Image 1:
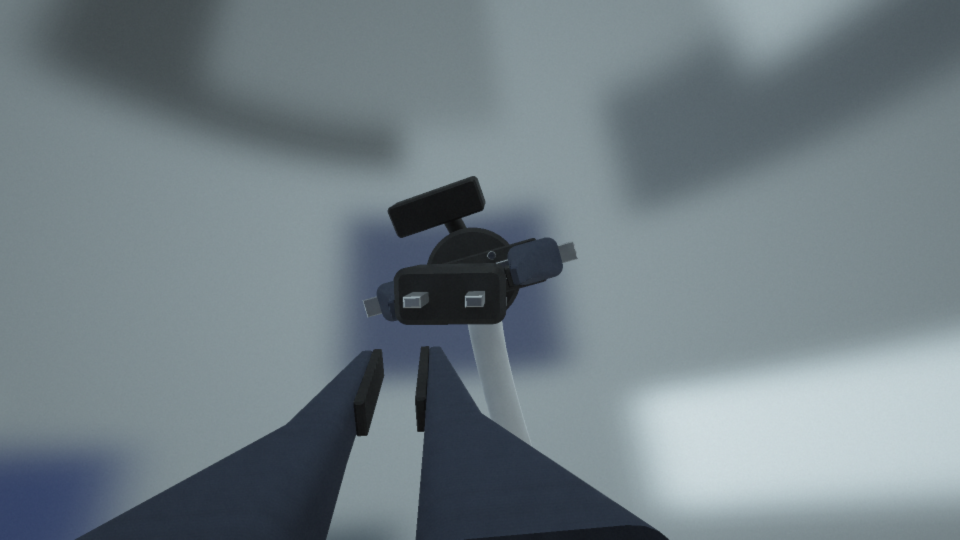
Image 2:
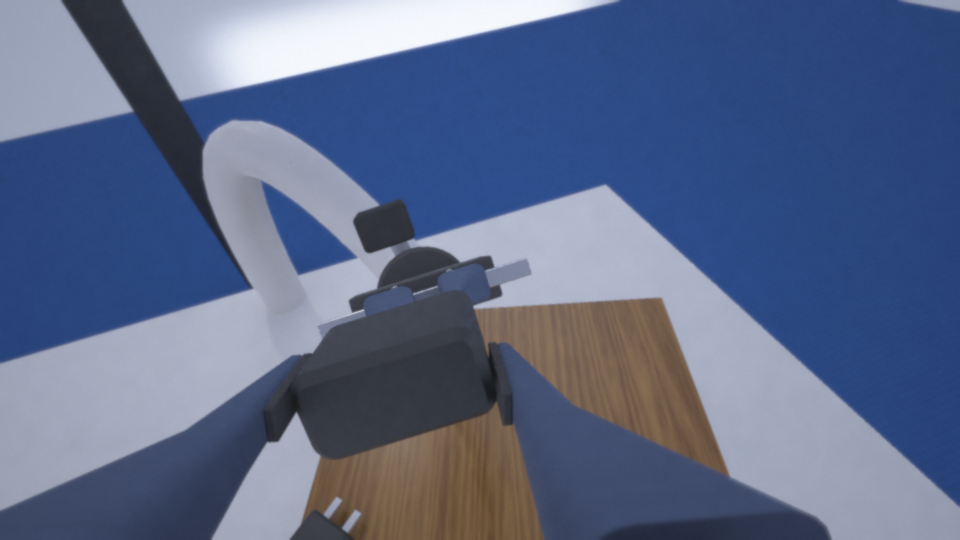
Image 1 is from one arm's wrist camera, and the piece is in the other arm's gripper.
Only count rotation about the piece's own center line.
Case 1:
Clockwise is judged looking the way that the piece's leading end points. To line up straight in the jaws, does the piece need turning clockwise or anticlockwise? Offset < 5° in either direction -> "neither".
clockwise
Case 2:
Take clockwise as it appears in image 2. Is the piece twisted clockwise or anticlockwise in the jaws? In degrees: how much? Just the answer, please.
anticlockwise, 14.7°
